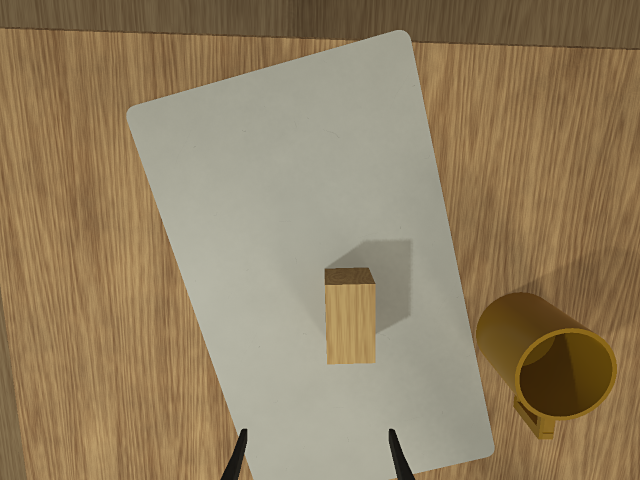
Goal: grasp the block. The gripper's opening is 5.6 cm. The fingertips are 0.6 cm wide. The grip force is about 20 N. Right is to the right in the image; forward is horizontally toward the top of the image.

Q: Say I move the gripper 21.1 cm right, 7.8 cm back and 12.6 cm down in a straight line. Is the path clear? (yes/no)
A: yes
